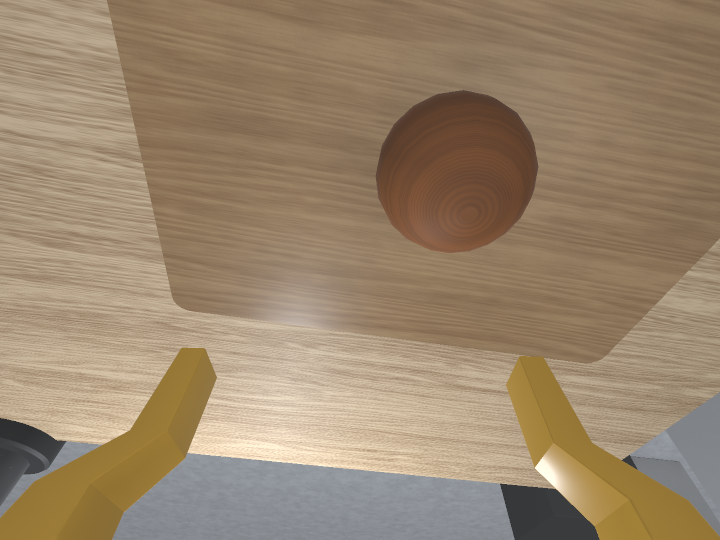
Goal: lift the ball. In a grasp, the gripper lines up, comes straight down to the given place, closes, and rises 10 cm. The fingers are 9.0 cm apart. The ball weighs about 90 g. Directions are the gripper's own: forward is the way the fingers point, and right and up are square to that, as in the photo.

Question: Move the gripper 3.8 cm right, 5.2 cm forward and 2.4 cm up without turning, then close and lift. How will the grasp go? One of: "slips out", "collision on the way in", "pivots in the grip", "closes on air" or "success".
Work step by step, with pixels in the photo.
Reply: Open fingertips: [347, 210] and [591, 216]
Their height above the table: 6.3 cm
Way in: clear.
The fingers overlap it by 0.3 cm from their tips.
They meet a corner or a slope.
That's too steep for friction to hold.
Answer: slips out

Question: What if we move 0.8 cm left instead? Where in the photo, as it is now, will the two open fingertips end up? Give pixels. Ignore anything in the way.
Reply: [186, 363] and [486, 370]

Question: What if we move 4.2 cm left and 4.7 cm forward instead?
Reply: [149, 265] and [370, 270]

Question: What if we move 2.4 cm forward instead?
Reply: [235, 307] and [490, 313]

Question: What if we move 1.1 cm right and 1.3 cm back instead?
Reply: [236, 406] and [570, 415]

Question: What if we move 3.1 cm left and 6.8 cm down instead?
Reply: [178, 461] and [391, 467]

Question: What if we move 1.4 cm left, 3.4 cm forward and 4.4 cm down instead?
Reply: [230, 360] and [428, 365]

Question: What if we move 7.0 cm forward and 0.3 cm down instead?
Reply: [266, 242] and [462, 247]

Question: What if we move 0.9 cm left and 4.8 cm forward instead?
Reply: [231, 266] and [453, 271]
